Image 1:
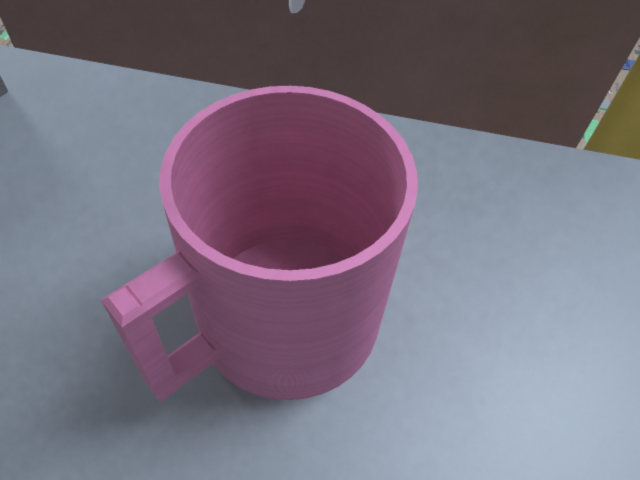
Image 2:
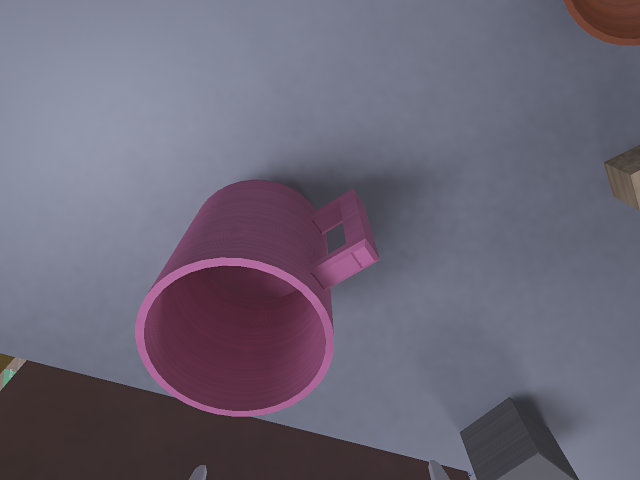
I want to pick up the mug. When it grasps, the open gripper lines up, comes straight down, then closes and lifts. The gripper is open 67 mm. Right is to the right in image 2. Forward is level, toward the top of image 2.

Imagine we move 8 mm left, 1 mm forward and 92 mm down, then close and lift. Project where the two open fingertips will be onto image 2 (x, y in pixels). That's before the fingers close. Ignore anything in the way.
[230, 297] and [368, 295]

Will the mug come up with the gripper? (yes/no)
yes

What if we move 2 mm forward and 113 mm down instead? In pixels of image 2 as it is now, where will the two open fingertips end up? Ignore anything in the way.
[251, 274] and [378, 272]
